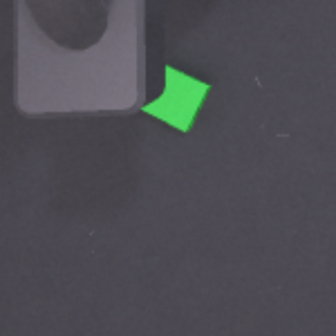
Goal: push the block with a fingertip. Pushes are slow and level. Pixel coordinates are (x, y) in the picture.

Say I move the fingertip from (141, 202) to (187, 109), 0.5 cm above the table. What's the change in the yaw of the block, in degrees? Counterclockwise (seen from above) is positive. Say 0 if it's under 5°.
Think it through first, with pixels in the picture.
In the picture, it goes mostly up.
The center of mass is at (176, 97).
The push's line passes right of the center of mass.
Pushing up, right of the center of mass, turns it counterclockwise.
Answer: 29
